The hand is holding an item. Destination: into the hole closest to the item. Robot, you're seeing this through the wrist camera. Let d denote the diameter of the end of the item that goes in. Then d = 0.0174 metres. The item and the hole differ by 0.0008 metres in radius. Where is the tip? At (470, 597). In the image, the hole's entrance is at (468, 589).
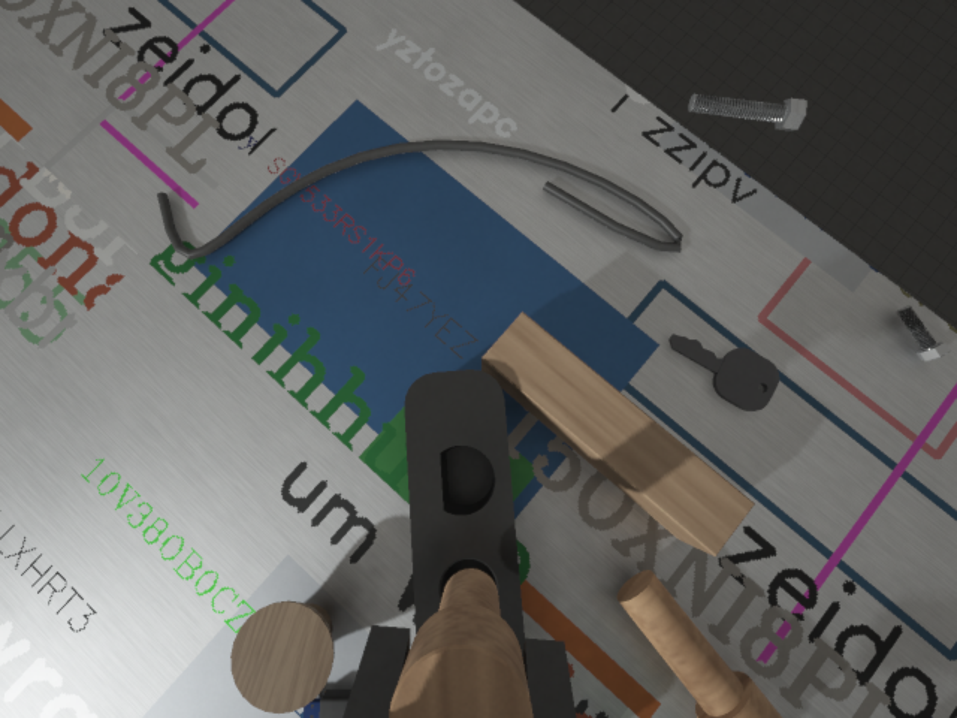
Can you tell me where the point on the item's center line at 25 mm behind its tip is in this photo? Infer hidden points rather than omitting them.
(468, 625)
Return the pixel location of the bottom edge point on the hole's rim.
(468, 619)
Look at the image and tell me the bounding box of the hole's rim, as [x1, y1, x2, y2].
[440, 559, 496, 619]
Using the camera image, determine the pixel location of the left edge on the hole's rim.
(440, 589)
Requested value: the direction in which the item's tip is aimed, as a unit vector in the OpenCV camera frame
[0.01, 0.17, 0.99]
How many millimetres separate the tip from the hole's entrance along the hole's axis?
Unclear when looking along the axis: about 0 to 16 mm. A look from the side would settle it.
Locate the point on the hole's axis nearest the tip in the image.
(467, 599)
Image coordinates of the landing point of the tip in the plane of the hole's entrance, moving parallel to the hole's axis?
(471, 587)
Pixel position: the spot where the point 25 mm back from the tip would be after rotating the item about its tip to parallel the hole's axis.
(468, 625)
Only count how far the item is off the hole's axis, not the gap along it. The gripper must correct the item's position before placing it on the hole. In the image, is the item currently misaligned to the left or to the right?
To the right
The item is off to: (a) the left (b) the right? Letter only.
b
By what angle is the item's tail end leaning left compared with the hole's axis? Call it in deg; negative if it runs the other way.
0
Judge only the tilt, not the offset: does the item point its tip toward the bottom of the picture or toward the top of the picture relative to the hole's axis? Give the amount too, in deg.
0°
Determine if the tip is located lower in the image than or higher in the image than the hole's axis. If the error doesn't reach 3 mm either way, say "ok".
ok
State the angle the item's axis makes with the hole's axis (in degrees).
0
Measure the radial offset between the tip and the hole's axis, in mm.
1.1
